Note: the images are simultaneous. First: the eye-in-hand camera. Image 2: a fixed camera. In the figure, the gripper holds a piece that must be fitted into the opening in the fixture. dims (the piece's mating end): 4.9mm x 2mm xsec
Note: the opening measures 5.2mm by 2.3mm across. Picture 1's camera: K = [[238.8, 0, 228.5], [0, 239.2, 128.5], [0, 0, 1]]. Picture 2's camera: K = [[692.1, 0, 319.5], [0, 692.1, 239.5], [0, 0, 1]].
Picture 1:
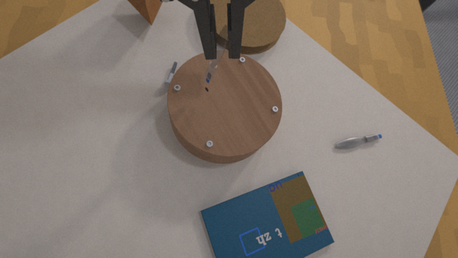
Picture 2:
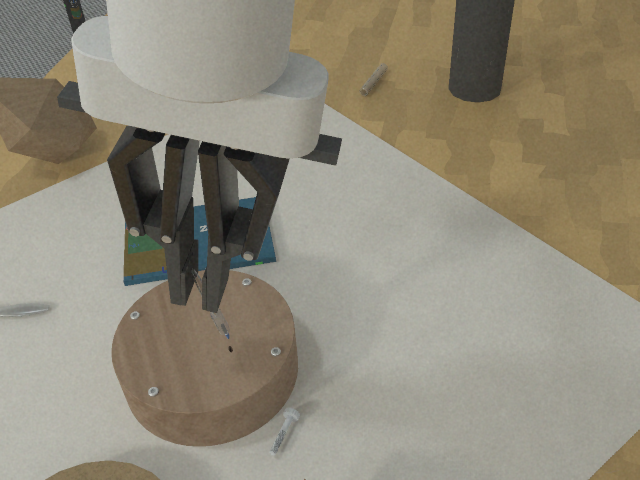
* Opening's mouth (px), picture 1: [206, 89]
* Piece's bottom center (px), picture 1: [207, 81]
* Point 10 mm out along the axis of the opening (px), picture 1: [207, 84]
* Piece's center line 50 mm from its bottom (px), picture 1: [222, 39]
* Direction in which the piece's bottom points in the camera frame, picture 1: [-0.29, 0.42, 0.86]
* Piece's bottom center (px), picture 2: [227, 335]
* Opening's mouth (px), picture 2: [230, 349]
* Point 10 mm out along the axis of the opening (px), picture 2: [228, 338]
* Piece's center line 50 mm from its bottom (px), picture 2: [199, 283]
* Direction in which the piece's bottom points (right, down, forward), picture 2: [0.20, 0.65, 0.74]
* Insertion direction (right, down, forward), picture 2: [0.04, 0.73, 0.68]
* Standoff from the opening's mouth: 13.6 mm
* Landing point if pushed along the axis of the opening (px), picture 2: [231, 350]
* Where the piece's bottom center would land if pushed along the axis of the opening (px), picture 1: [206, 88]
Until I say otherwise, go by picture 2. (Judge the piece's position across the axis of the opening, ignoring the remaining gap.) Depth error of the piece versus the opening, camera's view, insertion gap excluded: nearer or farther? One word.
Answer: nearer
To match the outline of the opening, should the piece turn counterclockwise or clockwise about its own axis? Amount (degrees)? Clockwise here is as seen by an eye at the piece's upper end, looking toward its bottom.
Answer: Hard to tell from this view: probably between 29.0° clockwise and 7.0° counterclockwise. I'd look again from closer, or from another side.
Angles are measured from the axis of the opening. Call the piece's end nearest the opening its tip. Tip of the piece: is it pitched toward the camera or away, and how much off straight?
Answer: Away, 3.0°
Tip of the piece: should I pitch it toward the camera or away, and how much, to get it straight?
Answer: Toward, 3.0°
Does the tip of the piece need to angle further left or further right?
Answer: Further left
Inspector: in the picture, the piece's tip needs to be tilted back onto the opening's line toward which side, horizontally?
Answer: Left
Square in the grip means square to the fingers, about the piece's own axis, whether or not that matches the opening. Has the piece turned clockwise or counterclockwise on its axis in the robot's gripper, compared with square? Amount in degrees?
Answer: Unclear from this view: somewhere between 1.0° clockwise and 35.0° counterclockwise. I'd look again from closer, or from another side.
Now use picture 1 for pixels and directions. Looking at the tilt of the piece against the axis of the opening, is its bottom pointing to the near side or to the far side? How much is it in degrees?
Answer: Near side, 7.8°
